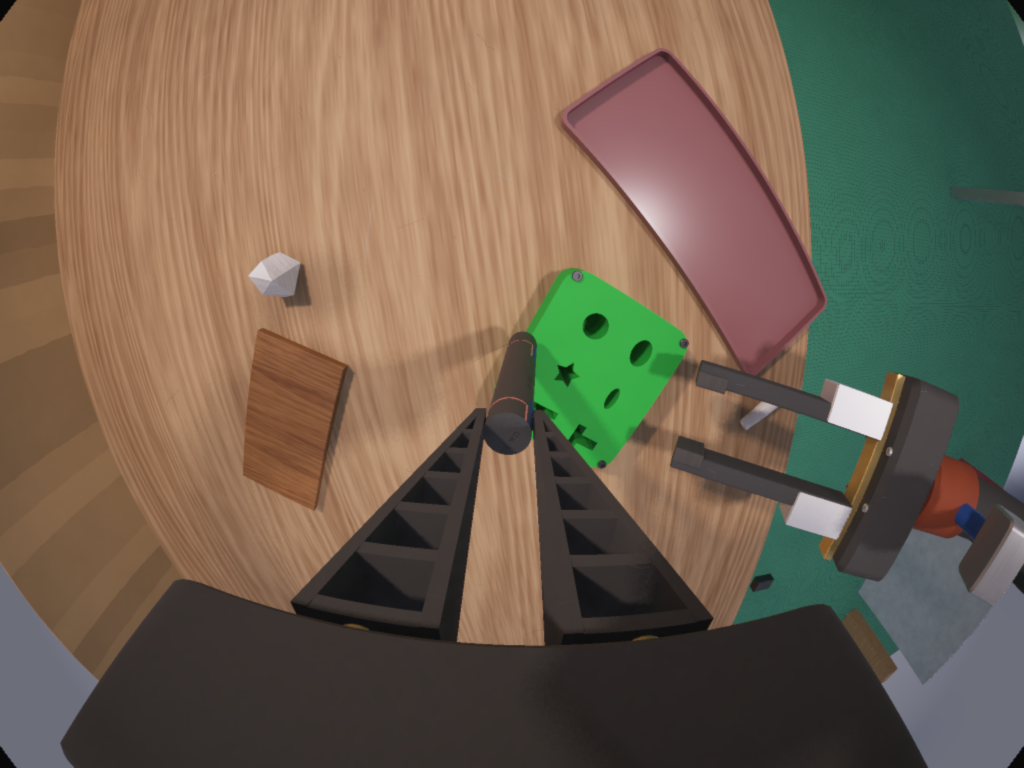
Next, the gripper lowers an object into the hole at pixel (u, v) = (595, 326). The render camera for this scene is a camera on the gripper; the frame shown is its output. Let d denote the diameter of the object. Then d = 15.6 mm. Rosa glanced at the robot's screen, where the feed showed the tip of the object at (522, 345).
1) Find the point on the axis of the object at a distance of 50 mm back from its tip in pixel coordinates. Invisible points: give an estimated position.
(516, 378)
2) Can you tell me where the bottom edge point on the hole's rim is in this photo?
(595, 339)
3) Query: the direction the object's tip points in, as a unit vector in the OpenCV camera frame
[0.07, -0.38, 0.92]
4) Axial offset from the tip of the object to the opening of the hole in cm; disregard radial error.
1.2 cm
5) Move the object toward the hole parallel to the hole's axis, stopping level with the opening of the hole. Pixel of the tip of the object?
(522, 339)
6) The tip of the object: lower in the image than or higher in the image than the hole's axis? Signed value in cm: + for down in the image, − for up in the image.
0.8
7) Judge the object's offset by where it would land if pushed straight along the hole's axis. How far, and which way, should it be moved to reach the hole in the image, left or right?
43 mm right
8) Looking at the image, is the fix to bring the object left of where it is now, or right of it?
The fix is to bring it right.
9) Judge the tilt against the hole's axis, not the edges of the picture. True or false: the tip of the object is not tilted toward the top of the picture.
False
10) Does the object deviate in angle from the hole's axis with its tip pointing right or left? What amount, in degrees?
Right, 4 degrees
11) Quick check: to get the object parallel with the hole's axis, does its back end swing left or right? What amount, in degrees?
Right, 4 degrees
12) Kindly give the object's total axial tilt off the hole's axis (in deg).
5 degrees
